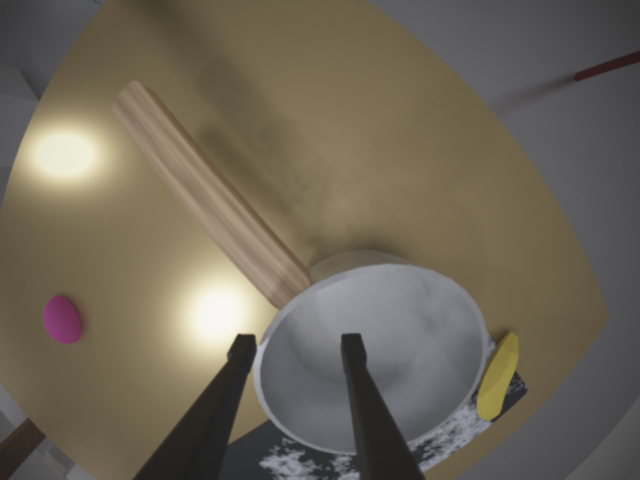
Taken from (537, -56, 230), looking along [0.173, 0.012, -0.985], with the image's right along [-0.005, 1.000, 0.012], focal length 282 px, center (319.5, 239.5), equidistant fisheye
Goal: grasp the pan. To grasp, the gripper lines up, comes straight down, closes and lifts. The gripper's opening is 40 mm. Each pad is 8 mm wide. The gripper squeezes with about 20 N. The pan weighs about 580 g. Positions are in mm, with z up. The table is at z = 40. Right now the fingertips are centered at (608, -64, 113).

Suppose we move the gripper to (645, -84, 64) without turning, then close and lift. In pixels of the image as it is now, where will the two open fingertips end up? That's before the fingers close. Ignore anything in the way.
(247, 351) and (304, 353)

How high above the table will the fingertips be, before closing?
24 mm

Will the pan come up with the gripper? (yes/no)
yes
